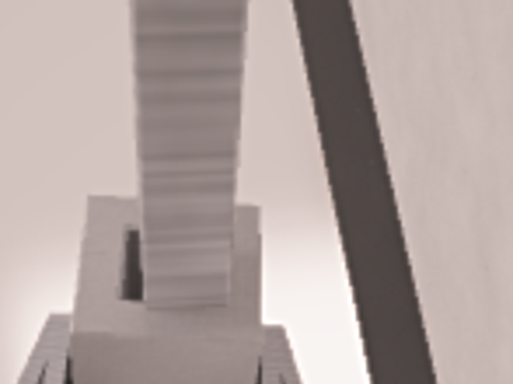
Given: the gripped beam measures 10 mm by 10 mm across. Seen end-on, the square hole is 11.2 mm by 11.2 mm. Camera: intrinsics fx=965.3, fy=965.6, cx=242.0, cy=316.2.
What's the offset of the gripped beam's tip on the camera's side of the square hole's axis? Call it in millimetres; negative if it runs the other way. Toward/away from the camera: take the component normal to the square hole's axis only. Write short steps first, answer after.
Tip at (184, 275), square hole at (170, 264)
Gap along the axis ≈ 0.4 mm
Pushed straight in, it lands at (184, 278)
Its miss has a component of 13.0 px toward the camera
Scale that way ≈ 6.37 px/mm
Offset = 13.0 / 6.37 = 2.0 mm
Answer: 2.0

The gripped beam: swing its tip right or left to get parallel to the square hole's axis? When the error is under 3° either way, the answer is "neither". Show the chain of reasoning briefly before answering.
Tip at (184, 275)
30 mm back along its center line: (185, 76)
If it were straight, that would be at (199, 75)
The difference has a component of 14.0 px left
At about 10.53 px/mm, that's 14.0 / 10.53 = 1.3 mm
Its rear end leans asin(1.3 / 30) = 2° that way, so its tip points right
Answer: neither

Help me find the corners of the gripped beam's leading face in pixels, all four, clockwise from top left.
(140, 246), (221, 242), (230, 306), (144, 311)

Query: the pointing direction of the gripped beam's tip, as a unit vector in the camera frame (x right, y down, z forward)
[-0.05, 0.60, 0.80]

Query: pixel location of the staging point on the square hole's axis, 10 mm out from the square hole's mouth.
(174, 207)
